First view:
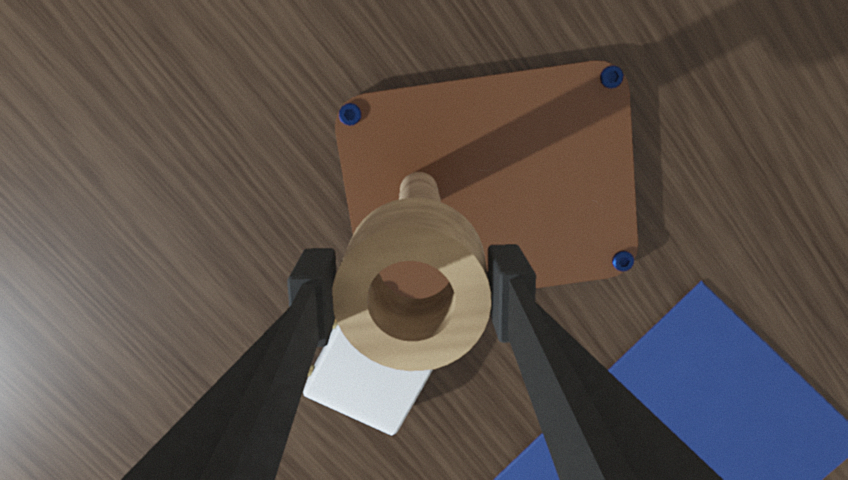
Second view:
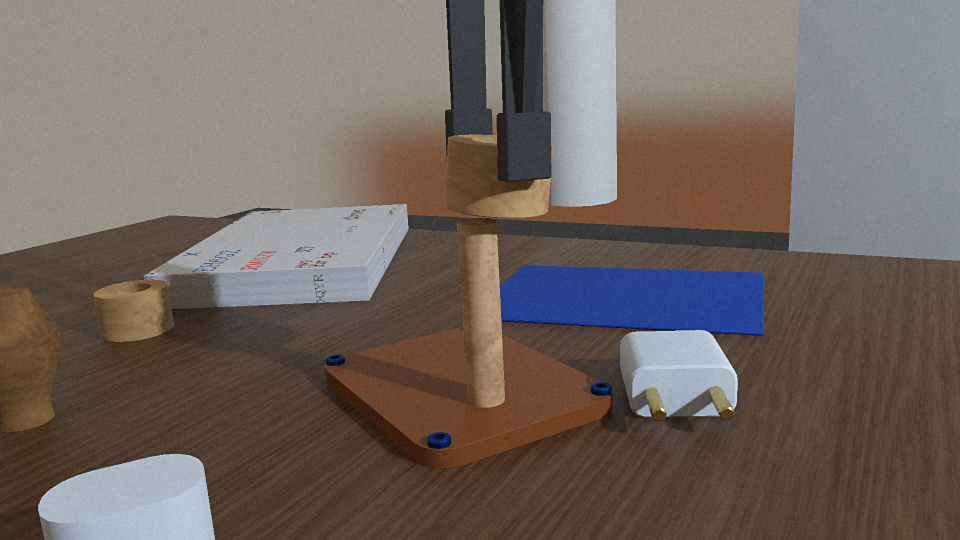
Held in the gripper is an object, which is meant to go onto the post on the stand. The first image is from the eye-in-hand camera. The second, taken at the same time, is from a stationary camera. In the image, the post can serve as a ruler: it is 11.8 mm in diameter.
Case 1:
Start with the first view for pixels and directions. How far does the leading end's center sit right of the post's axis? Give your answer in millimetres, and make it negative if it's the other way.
-1.4
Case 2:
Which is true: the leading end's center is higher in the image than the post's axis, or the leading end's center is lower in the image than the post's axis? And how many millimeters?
6.0 mm lower
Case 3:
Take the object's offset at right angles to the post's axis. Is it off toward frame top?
No
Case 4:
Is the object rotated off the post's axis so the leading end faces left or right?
Right
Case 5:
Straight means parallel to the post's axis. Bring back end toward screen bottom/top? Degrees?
Toward screen top, 5°
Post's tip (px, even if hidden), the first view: [422, 233]
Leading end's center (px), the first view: [416, 263]
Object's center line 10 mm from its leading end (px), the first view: [413, 281]
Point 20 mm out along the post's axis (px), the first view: [423, 257]
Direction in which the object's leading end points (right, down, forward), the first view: [0.04, -0.34, 0.94]
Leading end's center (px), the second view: [496, 207]
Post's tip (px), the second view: [476, 221]
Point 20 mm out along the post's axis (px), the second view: [472, 154]
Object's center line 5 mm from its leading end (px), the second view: [497, 191]
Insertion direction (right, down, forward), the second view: [0.05, 0.97, 0.25]
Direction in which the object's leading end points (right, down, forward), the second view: [-0.06, 0.96, 0.26]
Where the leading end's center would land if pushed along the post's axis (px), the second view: [497, 219]
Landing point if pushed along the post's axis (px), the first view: [415, 259]
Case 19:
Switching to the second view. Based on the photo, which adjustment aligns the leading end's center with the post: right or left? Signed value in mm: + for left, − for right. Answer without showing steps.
+6.1
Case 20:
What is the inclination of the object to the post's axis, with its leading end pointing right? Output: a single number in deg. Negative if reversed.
-6
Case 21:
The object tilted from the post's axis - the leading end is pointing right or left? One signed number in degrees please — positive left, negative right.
+6
